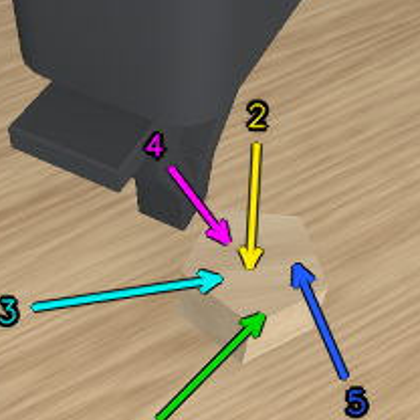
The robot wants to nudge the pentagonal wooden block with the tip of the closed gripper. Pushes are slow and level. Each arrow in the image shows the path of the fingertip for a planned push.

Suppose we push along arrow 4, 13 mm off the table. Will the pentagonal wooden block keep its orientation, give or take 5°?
Yes.
